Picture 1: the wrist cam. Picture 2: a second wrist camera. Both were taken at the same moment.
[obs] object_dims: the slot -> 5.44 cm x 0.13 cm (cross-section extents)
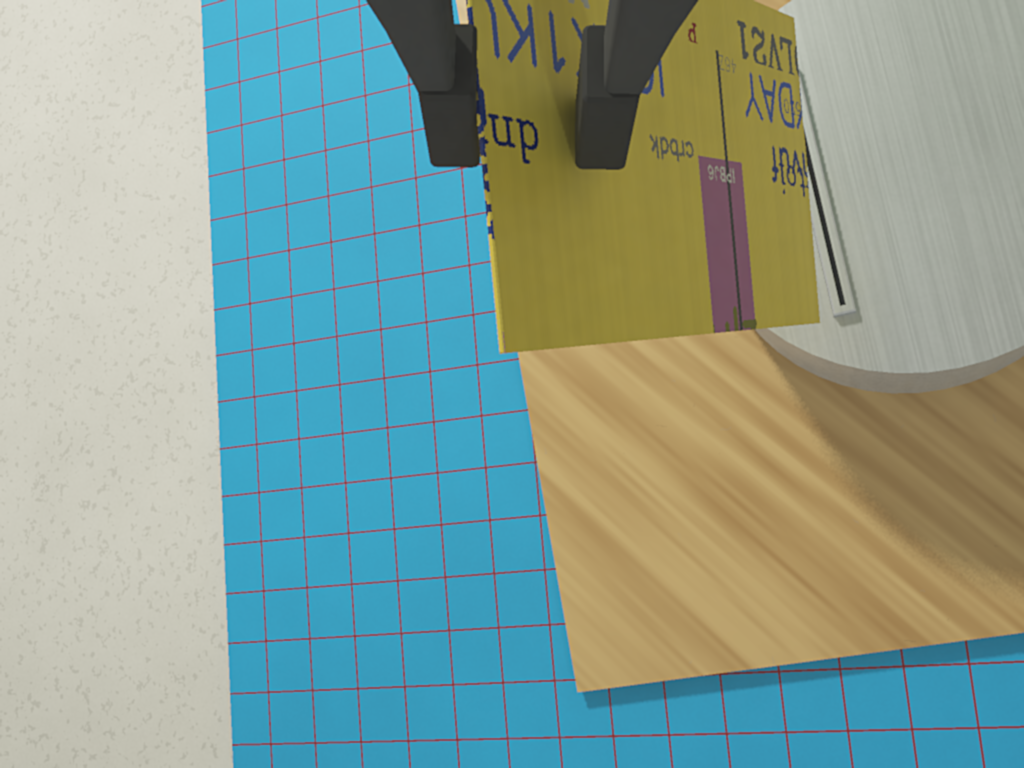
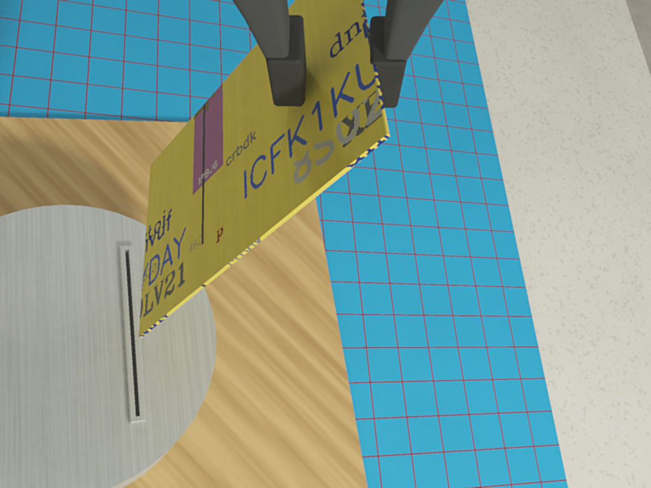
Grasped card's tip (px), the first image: (805, 171)
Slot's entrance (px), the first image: (815, 186)
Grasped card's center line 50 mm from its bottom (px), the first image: (651, 146)
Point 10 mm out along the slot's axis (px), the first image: (813, 172)
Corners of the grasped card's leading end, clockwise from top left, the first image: (790, 27), (795, 25), (820, 315), (815, 315)
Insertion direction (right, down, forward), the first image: [0.32, 0.11, 0.94]
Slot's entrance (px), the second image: (132, 329)
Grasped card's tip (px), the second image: (146, 244)
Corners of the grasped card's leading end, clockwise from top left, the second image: (150, 168), (152, 169), (141, 332), (138, 332)
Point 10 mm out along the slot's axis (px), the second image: (133, 320)
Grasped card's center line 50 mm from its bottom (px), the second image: (254, 136)
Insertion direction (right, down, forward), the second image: [-0.31, 0.38, 0.87]
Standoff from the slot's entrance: 44.1 mm
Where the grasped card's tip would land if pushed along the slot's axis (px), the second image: (136, 297)
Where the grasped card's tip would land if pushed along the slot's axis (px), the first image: (816, 234)
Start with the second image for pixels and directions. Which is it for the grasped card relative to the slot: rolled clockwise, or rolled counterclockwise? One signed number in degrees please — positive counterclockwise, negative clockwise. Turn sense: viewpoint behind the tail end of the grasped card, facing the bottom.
-10
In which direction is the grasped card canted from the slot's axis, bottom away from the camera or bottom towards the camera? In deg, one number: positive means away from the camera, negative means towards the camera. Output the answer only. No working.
-12
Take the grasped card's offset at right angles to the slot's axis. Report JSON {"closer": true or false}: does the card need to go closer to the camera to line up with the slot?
{"closer": true}
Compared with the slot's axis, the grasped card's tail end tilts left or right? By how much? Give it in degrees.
Right, 22°
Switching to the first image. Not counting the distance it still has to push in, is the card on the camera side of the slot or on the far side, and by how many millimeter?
On the camera side, 10.7 mm.
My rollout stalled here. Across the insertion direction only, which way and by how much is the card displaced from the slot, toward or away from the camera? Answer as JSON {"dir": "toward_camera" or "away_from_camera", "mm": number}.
{"dir": "toward_camera", "mm": 10.7}
